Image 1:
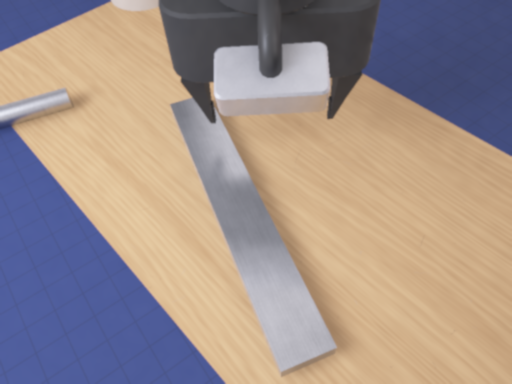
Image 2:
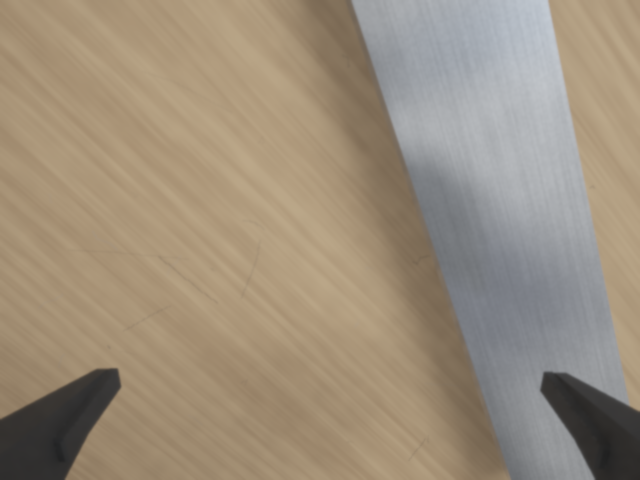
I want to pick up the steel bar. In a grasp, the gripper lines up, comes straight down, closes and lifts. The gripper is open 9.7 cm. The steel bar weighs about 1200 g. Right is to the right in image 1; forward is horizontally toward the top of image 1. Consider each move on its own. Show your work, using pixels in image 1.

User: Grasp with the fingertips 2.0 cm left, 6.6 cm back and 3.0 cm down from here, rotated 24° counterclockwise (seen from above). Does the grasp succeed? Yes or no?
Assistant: Open fingertips: [195, 222] and [300, 181]
Their height above the table: 0.8 cm
Way in: clear.
The fingers overlap it by 0.6 cm from their tips.
Width at the pads: 4.0 cm
Once gripped, the pads press on it head-on.
Weight: about 1200 g
Center of mass: [236, 205], 0.4 cm horizontally from the middle of where it's gripped
The pads can hold that.
Answer: Yes

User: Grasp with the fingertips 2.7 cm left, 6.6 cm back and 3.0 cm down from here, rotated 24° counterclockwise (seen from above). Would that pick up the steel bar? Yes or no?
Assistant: Open fingertips: [187, 222] and [293, 181]
Their height above the table: 0.8 cm
Way in: clear.
The fingers overlap it by 0.6 cm from their tips.
Width at the pads: 4.0 cm
Once gripped, the pads press on it head-on.
Weight: about 1200 g
Center of mass: [236, 205], 0.4 cm horizontally from the middle of where it's gripped
The pads can hold that.
Answer: Yes

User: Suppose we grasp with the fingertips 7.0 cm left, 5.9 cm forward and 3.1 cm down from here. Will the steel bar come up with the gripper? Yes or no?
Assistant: Open fingertips: [155, 105] and [249, 101]
Their height above the table: 0.7 cm
Way in: clear.
The fingers overlap it by 0.7 cm from their tips.
They meet a corner or a slope.
That's too steep for friction to hold.
Answer: No

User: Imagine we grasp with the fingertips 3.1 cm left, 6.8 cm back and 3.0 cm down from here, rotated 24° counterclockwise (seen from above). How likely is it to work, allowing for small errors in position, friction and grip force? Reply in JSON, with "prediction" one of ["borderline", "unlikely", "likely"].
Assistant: Open fingertips: [182, 225] and [288, 183]
Their height above the table: 0.9 cm
Way in: clear.
The fingers overlap it by 0.5 cm from their tips.
Width at the pads: 3.9 cm
Once gripped, the pads press on it head-on.
Weight: about 1200 g
Center of mass: [236, 205], 0.4 cm horizontally from the middle of where it's gripped
The pads can hold that.
Answer: {"prediction": "likely"}
